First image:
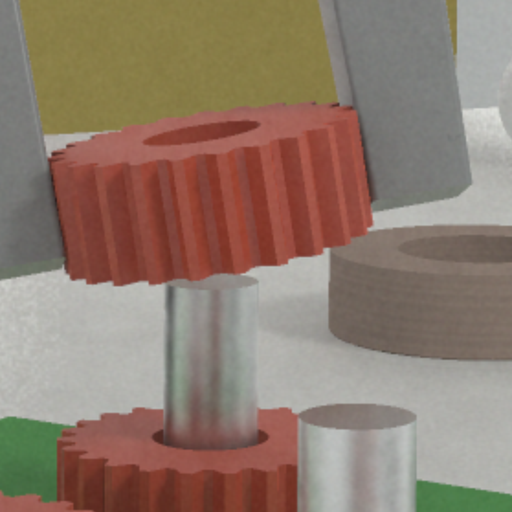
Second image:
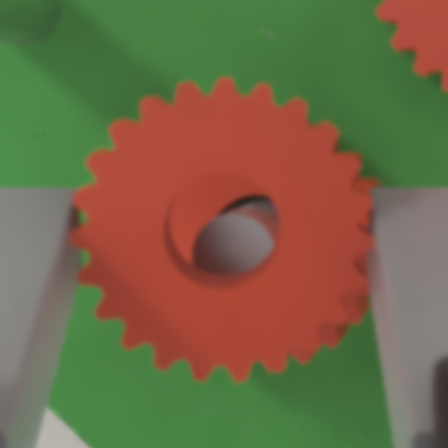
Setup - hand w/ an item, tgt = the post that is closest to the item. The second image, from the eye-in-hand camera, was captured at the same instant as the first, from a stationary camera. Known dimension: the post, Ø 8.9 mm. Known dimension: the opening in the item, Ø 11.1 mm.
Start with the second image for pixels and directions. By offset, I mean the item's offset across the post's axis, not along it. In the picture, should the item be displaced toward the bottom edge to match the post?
Yes
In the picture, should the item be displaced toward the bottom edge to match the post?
Yes
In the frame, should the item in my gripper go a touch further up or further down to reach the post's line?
down
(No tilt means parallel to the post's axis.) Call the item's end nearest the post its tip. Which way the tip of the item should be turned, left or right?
It should be turned to the right.
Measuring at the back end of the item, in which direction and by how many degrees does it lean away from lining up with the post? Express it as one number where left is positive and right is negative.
-9°
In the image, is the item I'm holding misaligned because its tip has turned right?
No
